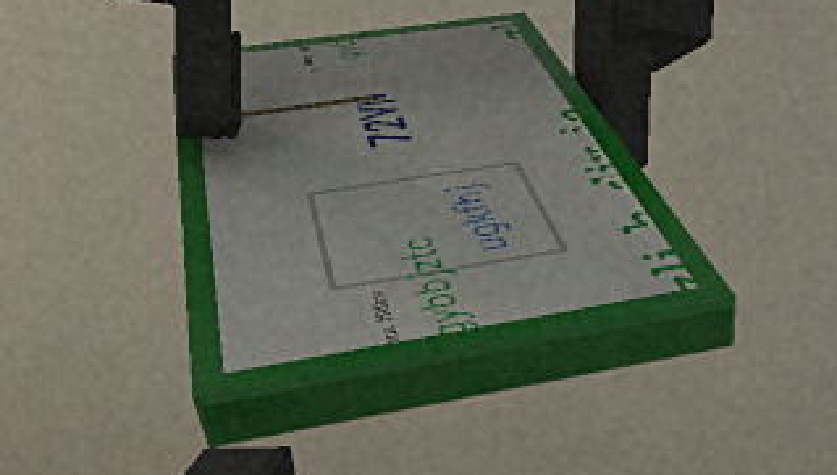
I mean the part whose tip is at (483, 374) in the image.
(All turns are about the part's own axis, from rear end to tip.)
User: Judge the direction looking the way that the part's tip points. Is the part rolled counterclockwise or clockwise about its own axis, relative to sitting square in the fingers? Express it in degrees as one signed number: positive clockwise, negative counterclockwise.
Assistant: 15
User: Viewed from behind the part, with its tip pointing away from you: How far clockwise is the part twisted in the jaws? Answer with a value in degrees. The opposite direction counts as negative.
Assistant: 15
